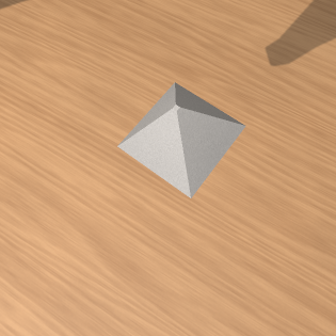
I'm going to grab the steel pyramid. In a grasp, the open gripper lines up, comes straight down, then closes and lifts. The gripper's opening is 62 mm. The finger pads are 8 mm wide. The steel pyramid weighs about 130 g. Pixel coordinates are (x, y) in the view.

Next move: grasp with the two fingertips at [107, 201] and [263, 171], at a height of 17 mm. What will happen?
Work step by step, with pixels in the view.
Way in: clear.
Between the pads: nothing. They close 13 mm short of it.
Answer: The fingers miss it, and close on air.
